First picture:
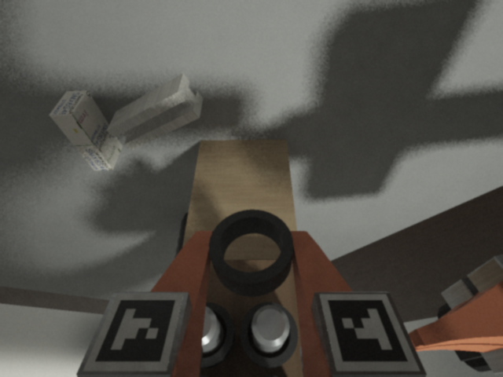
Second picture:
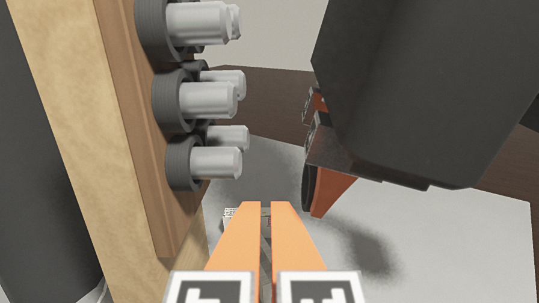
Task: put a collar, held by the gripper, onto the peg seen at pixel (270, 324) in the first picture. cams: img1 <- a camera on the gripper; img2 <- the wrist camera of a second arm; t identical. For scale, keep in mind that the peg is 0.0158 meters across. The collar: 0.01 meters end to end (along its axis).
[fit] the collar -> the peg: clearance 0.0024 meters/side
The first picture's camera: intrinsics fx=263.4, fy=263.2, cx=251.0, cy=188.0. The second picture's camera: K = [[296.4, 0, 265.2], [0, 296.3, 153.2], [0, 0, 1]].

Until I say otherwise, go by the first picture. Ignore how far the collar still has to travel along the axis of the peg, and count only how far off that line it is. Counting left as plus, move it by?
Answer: -7.0 mm
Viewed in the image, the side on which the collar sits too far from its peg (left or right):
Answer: Left
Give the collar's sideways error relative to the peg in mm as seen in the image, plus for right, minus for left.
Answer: -7.0 mm
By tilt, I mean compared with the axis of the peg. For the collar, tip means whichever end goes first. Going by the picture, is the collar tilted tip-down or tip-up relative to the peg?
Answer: tip-down
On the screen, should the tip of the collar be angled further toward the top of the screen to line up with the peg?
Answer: Yes
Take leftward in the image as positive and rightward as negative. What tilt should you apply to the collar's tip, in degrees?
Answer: 2.8°
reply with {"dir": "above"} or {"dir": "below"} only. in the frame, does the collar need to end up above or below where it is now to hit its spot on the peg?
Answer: {"dir": "below"}
